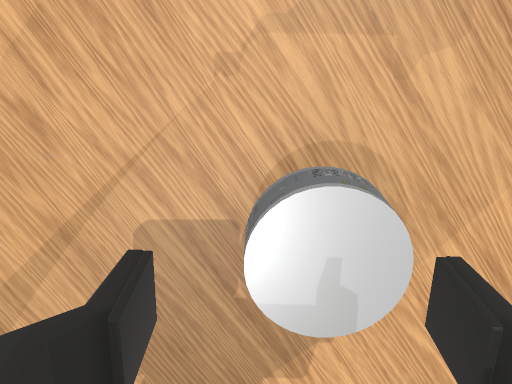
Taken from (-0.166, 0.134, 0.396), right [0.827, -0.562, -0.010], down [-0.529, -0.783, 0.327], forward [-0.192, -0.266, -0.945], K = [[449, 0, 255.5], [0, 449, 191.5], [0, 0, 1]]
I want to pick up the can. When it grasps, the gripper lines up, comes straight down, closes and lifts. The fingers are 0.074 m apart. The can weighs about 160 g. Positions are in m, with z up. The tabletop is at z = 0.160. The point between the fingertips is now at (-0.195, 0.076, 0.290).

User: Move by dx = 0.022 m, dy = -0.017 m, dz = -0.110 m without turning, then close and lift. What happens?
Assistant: It slips out as the fingers close.

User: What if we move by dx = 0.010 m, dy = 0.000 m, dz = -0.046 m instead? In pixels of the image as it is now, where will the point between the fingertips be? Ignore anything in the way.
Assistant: (307, 207)

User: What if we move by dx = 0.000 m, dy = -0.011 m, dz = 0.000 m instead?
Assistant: (314, 318)

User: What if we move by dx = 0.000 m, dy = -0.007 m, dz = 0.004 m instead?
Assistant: (308, 315)
